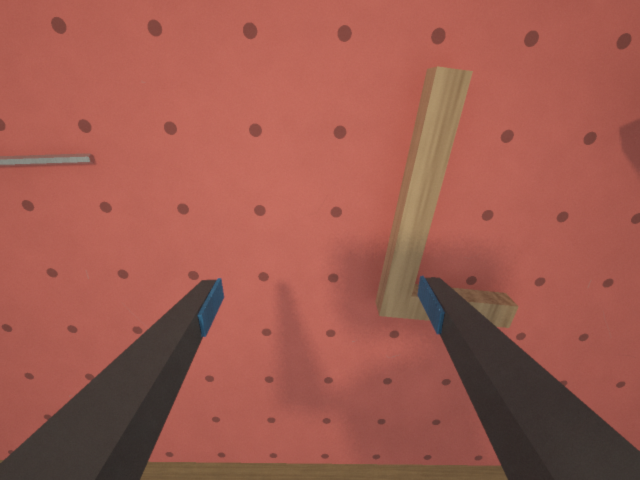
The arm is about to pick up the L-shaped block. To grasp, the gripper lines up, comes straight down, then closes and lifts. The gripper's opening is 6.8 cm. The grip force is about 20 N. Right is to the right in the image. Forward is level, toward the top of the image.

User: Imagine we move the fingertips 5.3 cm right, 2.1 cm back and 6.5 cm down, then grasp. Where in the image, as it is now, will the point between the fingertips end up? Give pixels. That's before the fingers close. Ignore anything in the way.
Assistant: (415, 256)

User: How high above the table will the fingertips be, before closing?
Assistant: 1.2 cm

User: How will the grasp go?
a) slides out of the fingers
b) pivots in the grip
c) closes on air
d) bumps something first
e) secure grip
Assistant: e
